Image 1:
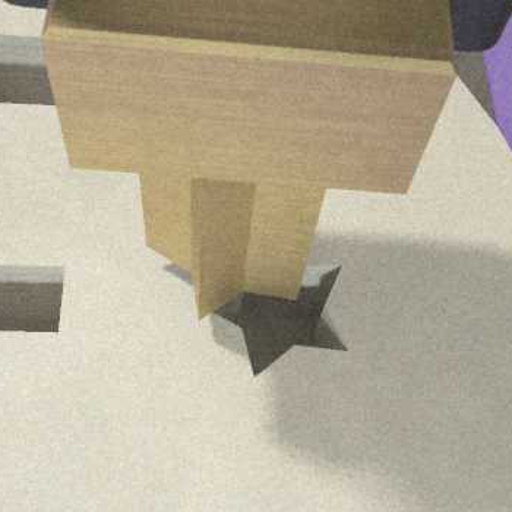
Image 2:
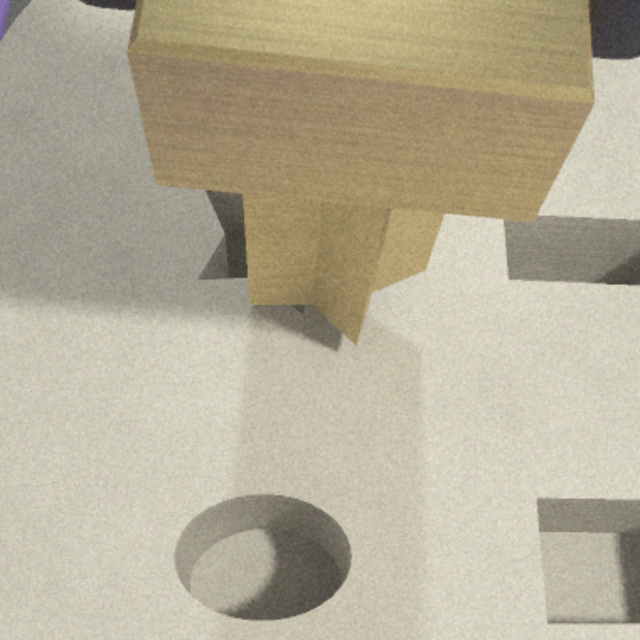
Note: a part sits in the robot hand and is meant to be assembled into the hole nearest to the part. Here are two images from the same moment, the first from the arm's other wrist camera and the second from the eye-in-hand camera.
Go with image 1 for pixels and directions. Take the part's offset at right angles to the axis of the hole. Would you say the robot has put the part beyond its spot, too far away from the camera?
Yes
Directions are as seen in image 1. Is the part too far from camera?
Yes
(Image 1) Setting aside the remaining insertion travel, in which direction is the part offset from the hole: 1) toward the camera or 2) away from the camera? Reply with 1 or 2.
2
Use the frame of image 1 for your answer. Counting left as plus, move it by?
-13.0 mm
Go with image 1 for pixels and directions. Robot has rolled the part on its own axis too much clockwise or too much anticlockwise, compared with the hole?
clockwise
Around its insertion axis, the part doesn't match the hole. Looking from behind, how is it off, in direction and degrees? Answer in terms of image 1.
Clockwise by 3.1°
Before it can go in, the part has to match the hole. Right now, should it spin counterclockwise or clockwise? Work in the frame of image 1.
counterclockwise
